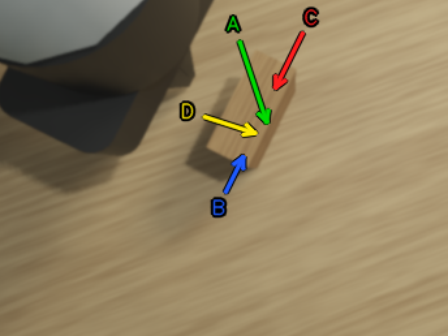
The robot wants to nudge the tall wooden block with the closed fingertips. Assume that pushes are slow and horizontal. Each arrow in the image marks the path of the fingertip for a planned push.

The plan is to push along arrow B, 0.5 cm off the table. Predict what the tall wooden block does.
It slides along with almost no turn.
